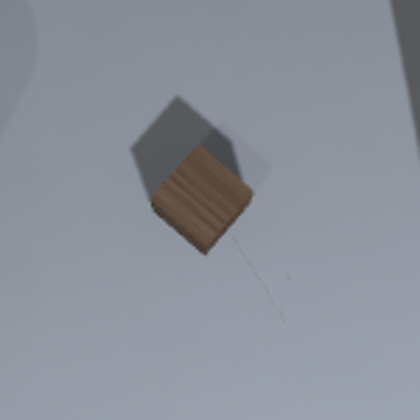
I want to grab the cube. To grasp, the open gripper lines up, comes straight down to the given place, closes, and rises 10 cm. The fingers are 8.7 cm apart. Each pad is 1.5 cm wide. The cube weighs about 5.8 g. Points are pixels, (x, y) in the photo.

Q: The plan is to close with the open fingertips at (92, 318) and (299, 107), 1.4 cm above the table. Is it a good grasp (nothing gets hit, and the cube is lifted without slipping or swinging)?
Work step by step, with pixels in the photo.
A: Way in: clear.
The fingers overlap it by 0.7 cm from their tips.
Width at the pads: 2.0 cm
Once gripped, the pads press on it head-on.
Weight: about 5.8 g
Center of mass: (201, 201), 0.2 cm horizontally from the middle of where it's gripped
The pads can hold that.
Answer: Yes.
